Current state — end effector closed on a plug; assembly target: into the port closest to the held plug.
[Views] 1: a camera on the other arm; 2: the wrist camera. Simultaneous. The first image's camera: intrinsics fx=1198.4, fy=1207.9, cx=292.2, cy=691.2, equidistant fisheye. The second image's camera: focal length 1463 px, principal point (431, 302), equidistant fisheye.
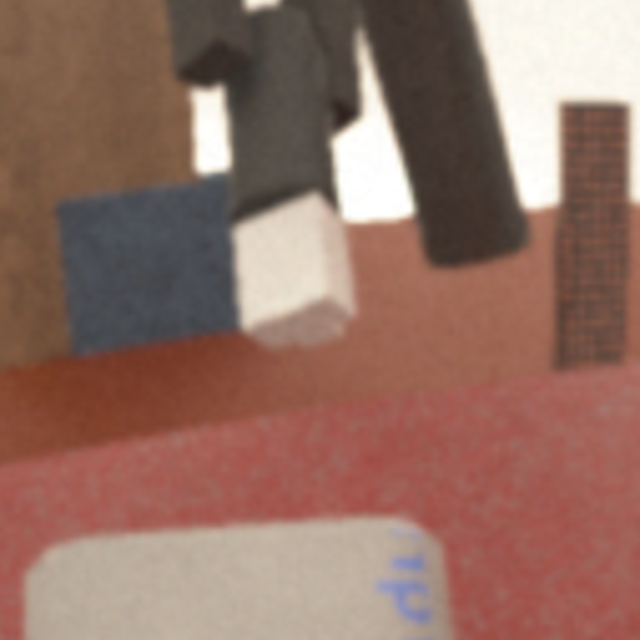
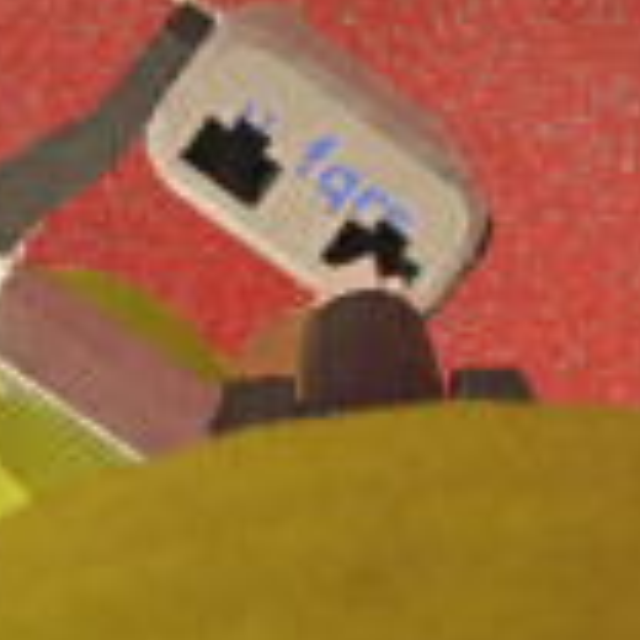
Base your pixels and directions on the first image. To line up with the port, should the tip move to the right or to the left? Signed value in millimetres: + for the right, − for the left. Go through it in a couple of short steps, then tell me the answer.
Tip at (299, 324), port at (343, 539)
Gap along the axis ≈ 27.2 mm
Pushed straight in, it lands at (321, 539)
Its miss has a component of 21.8 px to the left
Scale that way ≈ 9.22 px/mm
Offset = 21.8 / 9.22 = 2.4 mm
=> +2.4
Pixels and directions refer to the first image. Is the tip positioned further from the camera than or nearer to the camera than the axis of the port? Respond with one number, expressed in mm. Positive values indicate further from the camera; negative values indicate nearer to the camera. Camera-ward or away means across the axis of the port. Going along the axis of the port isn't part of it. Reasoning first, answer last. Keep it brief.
The first image: tip at (299, 324), port at (343, 539)
The second image: tip at (362, 311), port at (370, 263)
Let g be the gap along the axis, d the offset away from the first image's camera, and s the offset to the right in the first image
s ≈ -2.4 mm
In the first image it looks 25.6 mm out along the axis: 0.93 g - 0.36 d = 25.6
In the second image it looks -1.8 mm across the axis (right is positive): 0.78 d + 0.62 s = -1.8
Solving: g = 27.4 mm, d = -0.4 mm
=> -0.4
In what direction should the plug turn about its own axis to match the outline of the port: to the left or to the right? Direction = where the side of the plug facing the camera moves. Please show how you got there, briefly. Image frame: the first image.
Across its tip, its midline runs from (257, 340) to (342, 307)
Matched to the port, that would run from (249, 326) to (348, 321)
So it's rolled about 33° to the left
=> Right
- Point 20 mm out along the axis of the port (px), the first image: (325, 377)
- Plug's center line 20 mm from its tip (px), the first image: (285, 189)
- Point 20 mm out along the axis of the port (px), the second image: (377, 304)
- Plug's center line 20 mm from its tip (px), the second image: (368, 366)
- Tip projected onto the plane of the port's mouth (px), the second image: (355, 253)
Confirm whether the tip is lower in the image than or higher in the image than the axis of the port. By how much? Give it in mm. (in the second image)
Higher, 1.3 mm
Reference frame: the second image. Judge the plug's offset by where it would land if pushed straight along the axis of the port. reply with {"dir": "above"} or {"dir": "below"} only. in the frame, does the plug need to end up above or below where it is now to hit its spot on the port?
{"dir": "below"}
